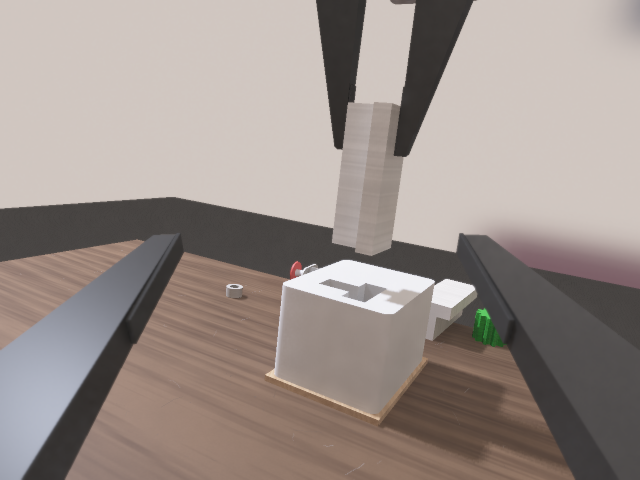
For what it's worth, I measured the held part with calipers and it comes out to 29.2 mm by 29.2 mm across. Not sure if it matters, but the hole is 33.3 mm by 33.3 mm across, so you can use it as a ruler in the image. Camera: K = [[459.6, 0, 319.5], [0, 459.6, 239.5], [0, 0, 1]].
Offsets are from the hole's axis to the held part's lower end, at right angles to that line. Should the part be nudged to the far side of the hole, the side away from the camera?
No
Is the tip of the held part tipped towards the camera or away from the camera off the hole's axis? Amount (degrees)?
0°
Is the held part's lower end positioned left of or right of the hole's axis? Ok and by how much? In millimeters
1.6 mm right
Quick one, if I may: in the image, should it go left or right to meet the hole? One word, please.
left
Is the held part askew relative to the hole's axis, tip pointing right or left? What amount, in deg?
0°
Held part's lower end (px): (358, 246)
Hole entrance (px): (349, 287)
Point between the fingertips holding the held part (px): (370, 153)
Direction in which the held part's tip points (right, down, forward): [-0.11, 0.97, 0.20]
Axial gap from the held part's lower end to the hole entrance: 22.7 mm
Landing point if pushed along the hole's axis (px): (353, 284)
